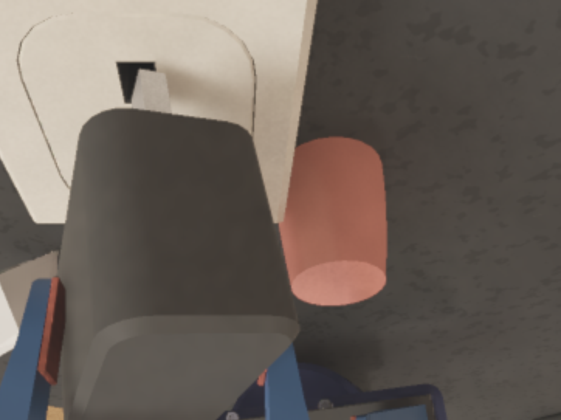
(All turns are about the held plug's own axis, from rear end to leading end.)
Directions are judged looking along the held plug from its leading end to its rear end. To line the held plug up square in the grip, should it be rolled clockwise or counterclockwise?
clockwise
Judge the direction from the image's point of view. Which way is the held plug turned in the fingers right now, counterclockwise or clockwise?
clockwise
